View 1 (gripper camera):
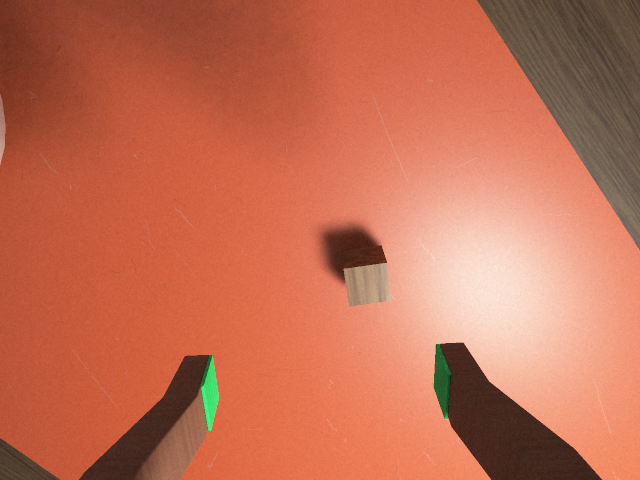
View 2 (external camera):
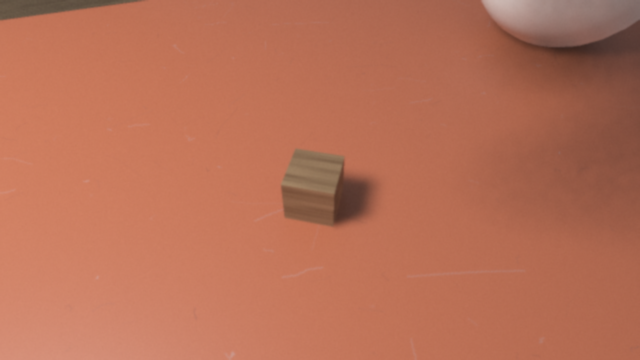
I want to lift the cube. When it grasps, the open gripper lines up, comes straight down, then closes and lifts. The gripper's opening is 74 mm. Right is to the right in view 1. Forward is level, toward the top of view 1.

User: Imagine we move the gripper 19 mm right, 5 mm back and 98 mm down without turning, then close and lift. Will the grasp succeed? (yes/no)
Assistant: yes

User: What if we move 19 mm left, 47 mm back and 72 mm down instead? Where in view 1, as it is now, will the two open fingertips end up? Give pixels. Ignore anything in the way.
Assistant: (209, 361) and (356, 354)

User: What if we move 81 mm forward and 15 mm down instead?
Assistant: (203, 126) and (446, 114)

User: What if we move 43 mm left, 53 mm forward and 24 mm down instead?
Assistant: (89, 205) and (307, 195)

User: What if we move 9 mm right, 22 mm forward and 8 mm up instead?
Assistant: (236, 335) and (477, 323)

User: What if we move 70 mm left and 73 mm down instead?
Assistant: (91, 279) and (250, 272)

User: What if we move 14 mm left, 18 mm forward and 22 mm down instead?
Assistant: (183, 297) and (386, 287)

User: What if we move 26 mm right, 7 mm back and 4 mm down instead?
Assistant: (294, 384) and (504, 374)

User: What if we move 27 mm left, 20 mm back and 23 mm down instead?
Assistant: (161, 381) and (349, 371)
